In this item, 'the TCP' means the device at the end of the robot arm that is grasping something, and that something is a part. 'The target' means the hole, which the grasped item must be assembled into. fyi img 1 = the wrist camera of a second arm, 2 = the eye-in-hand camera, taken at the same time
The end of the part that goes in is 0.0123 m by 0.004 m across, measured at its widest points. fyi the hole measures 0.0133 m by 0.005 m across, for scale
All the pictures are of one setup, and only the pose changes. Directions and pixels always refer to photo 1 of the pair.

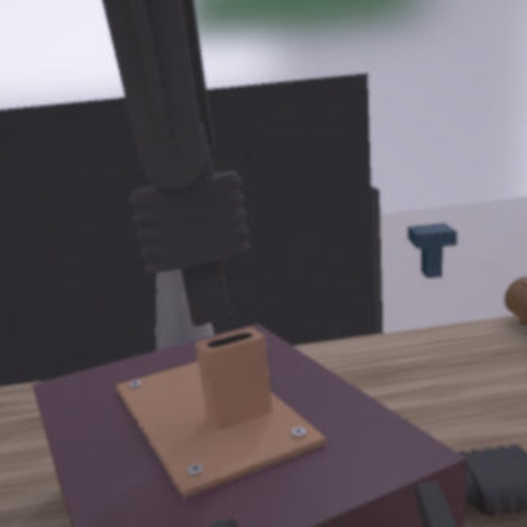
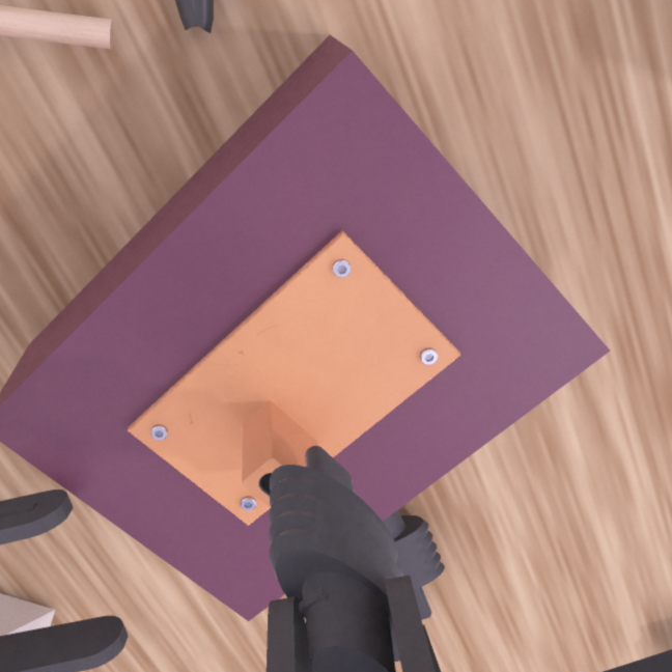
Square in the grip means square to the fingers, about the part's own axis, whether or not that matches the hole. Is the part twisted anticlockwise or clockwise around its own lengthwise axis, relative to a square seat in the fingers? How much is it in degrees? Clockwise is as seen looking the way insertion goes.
anticlockwise, 30°
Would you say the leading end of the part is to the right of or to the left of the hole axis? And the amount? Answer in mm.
left, 4.5 mm
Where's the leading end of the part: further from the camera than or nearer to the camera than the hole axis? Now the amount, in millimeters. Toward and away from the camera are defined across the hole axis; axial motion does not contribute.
further, 11.7 mm
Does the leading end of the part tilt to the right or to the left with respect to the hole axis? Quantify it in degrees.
right, 3°
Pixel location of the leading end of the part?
(211, 320)
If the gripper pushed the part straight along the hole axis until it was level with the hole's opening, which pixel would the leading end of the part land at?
(212, 327)
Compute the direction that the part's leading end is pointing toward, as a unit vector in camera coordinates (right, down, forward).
[0.14, 0.92, 0.37]

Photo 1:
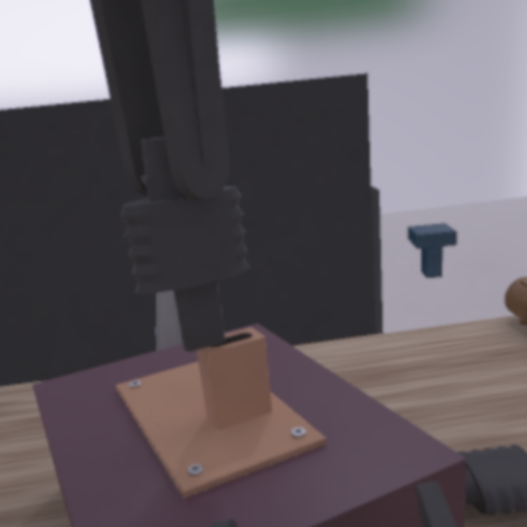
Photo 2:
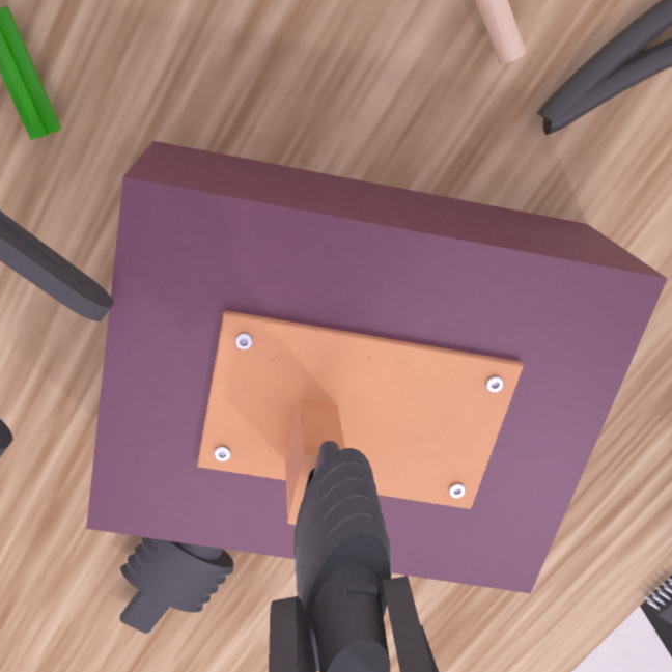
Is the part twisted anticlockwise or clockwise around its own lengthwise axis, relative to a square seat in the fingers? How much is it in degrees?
clockwise, 23°
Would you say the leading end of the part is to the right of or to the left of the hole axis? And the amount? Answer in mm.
left, 7.1 mm
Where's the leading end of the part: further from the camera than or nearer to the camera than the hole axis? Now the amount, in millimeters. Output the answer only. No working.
nearer, 2.5 mm
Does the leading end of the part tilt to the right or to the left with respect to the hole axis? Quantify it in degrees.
0°
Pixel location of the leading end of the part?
(204, 345)
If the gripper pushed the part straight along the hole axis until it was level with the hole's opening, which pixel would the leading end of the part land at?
(205, 346)
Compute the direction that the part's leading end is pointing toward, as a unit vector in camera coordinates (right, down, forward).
[0.10, 0.93, 0.36]

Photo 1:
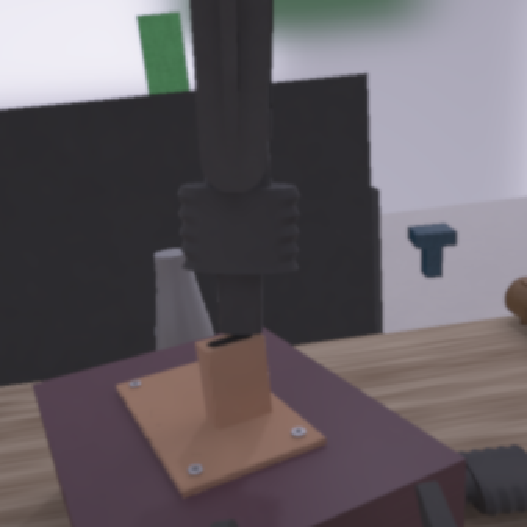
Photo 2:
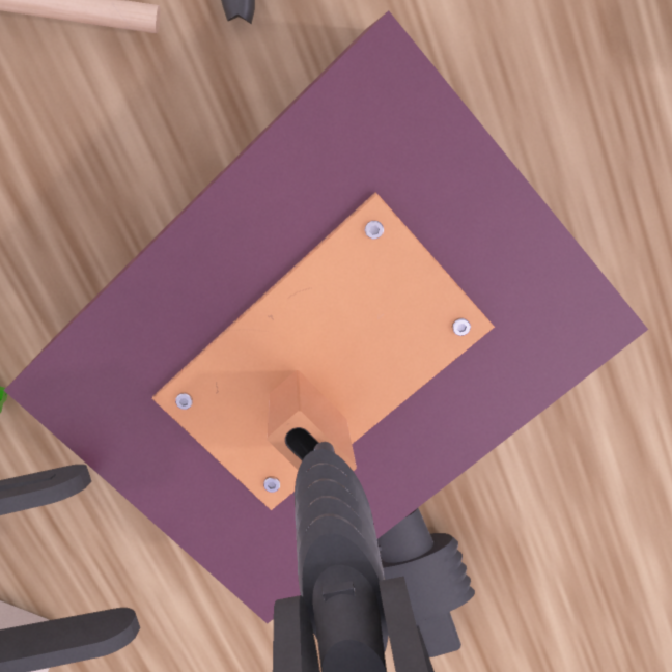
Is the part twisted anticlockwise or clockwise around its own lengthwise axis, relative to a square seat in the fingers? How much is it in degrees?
0°
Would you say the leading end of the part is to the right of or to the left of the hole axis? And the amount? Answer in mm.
right, 3.4 mm
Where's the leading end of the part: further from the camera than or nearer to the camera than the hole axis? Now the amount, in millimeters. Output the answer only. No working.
further, 2.3 mm
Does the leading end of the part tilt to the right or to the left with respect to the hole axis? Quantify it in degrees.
left, 5°
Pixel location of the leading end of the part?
(241, 332)
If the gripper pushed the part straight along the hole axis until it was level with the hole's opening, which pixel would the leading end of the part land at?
(241, 335)
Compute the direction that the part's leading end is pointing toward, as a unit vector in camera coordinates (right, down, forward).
[0.00, 0.93, 0.38]

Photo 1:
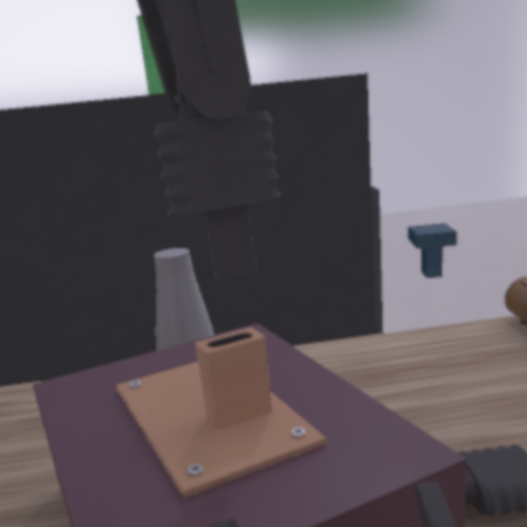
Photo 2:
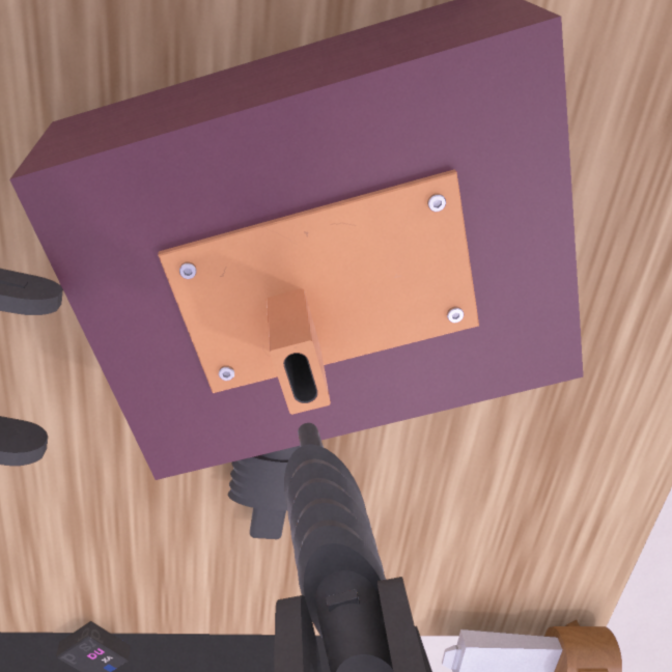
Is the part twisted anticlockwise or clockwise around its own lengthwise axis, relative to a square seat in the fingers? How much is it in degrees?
anticlockwise, 3°
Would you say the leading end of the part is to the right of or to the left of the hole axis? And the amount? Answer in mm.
right, 4.0 mm
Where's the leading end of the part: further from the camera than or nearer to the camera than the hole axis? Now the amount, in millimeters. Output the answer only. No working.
further, 1.6 mm
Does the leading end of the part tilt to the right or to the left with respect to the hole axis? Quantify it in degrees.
right, 1°
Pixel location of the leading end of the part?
(236, 275)
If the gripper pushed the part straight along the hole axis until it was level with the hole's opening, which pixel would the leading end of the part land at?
(243, 335)
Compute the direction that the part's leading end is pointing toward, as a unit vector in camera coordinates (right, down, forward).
[0.12, 0.94, 0.32]
